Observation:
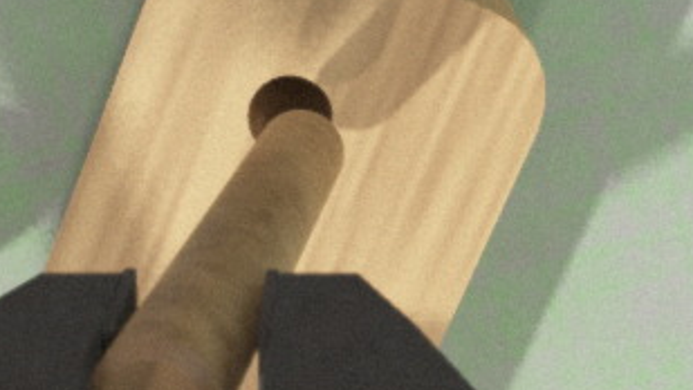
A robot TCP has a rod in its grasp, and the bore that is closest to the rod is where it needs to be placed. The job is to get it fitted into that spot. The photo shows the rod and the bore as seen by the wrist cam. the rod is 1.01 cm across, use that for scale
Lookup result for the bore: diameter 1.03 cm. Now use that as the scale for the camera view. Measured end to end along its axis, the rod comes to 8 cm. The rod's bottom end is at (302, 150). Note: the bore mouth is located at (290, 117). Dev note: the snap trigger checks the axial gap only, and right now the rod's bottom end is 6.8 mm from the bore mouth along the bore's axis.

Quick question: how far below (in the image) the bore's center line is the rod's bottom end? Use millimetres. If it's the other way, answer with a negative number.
+2.3
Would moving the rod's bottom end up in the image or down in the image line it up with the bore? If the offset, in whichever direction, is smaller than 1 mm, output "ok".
Up
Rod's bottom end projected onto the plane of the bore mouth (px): (304, 136)
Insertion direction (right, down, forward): [-0.03, -0.32, 0.95]
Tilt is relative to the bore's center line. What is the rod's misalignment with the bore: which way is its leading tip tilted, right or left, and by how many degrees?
Right, 6.0 degrees
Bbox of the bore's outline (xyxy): [247, 75, 333, 159]
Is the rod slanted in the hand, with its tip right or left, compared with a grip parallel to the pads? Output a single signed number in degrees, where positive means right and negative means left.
+6.0
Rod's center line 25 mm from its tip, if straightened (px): (295, 208)
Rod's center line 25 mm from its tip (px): (269, 207)
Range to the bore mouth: 20.6 cm
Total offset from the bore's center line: 2.9 mm
